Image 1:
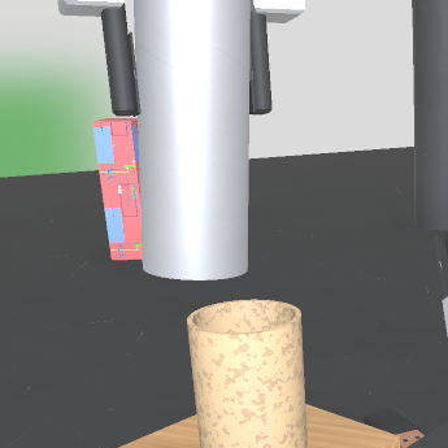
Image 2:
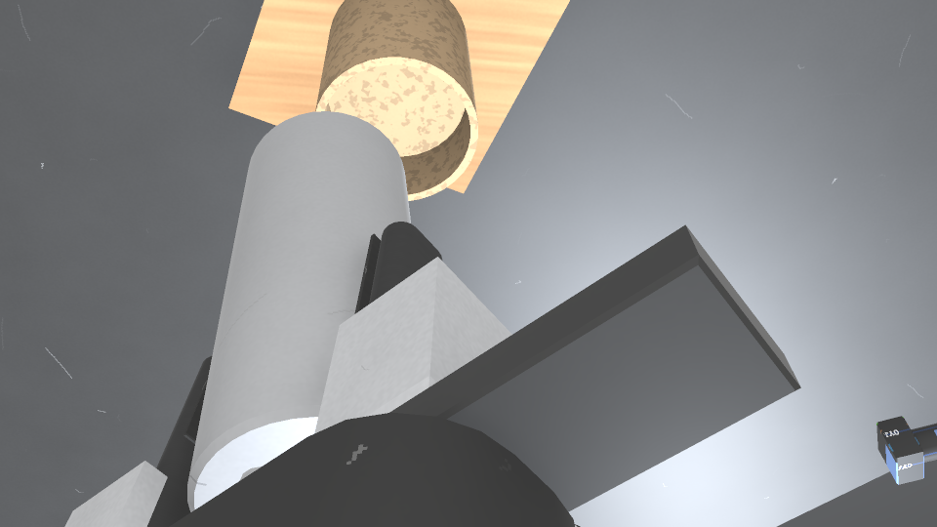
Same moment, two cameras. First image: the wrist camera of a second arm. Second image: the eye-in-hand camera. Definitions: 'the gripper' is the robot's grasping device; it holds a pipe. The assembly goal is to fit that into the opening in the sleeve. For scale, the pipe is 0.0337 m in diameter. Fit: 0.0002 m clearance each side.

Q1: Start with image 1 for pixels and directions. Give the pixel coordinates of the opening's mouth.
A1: [244, 315]

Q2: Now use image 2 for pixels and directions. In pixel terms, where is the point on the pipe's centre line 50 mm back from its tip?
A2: [322, 328]

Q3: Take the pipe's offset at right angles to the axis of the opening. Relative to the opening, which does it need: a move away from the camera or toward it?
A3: toward

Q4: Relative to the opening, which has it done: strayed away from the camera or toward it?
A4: away

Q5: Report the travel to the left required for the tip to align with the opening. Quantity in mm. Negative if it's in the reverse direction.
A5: -14.3

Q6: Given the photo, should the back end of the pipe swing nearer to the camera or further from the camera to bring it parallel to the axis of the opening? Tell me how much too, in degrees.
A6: further, 4°

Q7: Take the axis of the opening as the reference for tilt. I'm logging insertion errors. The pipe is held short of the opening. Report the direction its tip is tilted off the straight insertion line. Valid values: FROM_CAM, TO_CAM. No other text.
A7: FROM_CAM

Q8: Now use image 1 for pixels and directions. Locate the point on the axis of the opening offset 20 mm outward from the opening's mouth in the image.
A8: [239, 257]

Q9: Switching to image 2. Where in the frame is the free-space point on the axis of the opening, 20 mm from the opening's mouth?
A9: [395, 180]

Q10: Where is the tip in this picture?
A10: [327, 183]

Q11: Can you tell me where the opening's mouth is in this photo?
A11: [396, 133]

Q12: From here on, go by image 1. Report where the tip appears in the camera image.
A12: [195, 268]

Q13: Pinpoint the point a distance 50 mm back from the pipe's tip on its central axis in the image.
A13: [193, 108]

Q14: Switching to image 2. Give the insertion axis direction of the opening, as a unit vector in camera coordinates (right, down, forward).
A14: [-0.05, -0.62, 0.78]

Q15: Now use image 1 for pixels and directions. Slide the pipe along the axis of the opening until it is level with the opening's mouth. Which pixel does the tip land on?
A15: [200, 315]

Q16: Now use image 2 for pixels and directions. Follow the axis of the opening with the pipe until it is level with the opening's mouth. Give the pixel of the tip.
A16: [332, 144]
